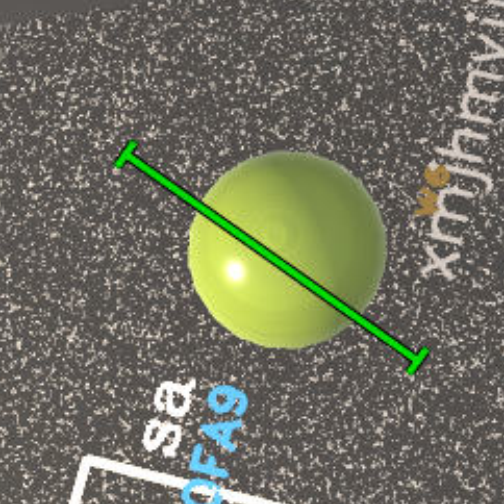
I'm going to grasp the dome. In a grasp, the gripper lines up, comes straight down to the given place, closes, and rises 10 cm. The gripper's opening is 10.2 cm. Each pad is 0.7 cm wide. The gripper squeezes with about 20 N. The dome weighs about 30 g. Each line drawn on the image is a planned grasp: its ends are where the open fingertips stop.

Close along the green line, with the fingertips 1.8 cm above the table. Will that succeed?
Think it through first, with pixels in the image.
Open fingertips: (125, 154) and (417, 360)
Way in: clear.
The fingers overlap it by 1.1 cm from their tips.
They meet a corner or a slope.
That's too steep for friction to hold.
Answer: No.
